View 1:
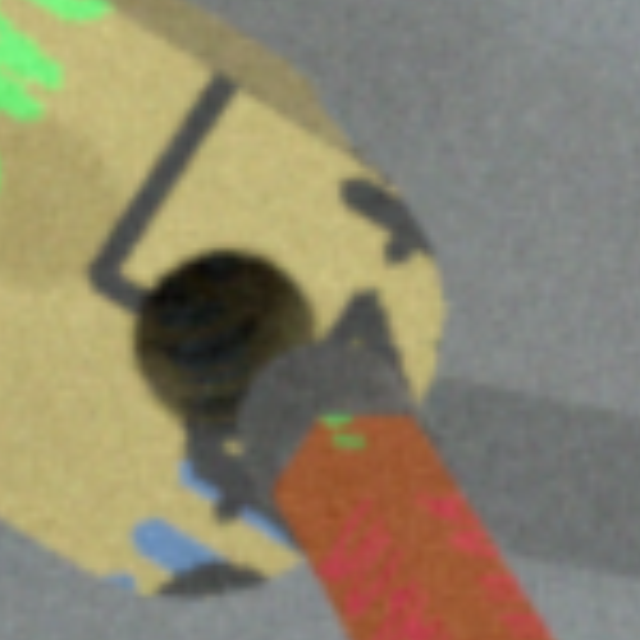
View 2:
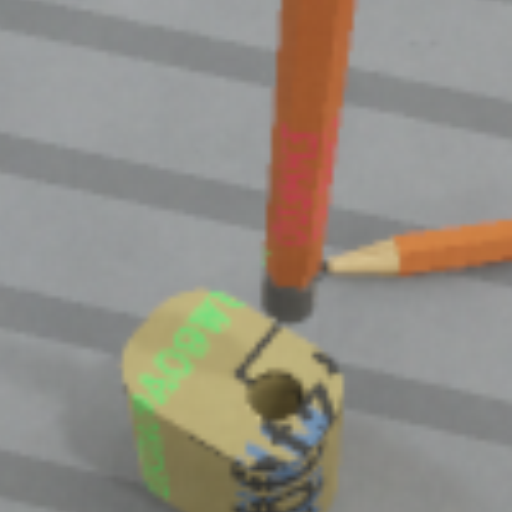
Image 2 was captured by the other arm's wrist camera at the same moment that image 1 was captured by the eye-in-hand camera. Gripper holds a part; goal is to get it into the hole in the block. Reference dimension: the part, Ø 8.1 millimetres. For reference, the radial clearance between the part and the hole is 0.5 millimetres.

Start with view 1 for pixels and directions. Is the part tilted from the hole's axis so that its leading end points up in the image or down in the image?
Up

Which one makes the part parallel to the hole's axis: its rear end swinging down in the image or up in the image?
Up

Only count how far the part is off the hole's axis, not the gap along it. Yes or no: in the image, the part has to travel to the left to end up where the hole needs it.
Yes

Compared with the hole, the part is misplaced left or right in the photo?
Right

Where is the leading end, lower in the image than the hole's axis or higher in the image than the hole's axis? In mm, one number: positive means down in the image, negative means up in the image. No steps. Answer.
-1.4

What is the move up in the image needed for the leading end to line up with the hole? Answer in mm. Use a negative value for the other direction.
-1.4

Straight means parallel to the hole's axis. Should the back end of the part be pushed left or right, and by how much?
Left, 3°

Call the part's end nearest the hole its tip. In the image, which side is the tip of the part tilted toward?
Left

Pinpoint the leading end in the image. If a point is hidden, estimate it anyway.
(320, 418)

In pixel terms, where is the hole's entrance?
(225, 340)

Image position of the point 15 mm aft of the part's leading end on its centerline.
(384, 530)

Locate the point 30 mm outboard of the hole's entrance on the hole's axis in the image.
(300, 492)

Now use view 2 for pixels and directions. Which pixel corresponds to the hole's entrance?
(275, 394)

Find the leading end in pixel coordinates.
(288, 303)

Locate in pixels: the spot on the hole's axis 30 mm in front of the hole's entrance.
(274, 276)

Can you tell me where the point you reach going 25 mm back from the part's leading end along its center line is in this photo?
(298, 200)

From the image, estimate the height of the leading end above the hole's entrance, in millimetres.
22.1

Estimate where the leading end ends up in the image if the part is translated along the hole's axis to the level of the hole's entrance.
(287, 387)

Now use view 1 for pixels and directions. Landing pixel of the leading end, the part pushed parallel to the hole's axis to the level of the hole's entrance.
(263, 313)

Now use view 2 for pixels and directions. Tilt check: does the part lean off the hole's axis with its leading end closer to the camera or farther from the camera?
Farther

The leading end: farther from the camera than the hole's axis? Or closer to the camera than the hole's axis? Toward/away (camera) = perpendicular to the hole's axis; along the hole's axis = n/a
Farther
